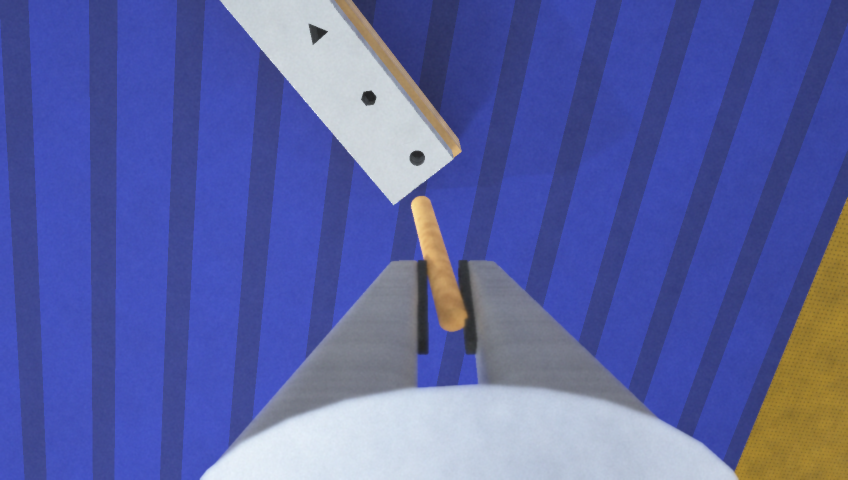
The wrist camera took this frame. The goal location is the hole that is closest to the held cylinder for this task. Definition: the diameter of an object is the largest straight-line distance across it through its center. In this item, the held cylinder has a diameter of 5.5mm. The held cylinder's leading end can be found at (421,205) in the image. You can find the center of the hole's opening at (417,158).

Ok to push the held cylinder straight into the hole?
No. Swing the held cylinder's back end 6° left and 7° up in the image, pivoting on its tip. Move the held cylinder 1 mm left. Then slide it straight in.

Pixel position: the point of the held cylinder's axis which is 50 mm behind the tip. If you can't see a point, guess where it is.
(450,311)

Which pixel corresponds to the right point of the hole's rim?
(425,158)

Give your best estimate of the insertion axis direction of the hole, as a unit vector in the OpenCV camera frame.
[0.00, -0.35, 0.94]

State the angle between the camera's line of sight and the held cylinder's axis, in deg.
25°

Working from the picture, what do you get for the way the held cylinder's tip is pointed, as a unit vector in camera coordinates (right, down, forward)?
[-0.11, -0.46, 0.88]

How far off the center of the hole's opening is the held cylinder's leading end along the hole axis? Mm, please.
Can't tell exactly when looking along the axis: probably 54 to 75 mm. A look from the side would settle it.

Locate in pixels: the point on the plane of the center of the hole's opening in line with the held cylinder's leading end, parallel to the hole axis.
(420,158)
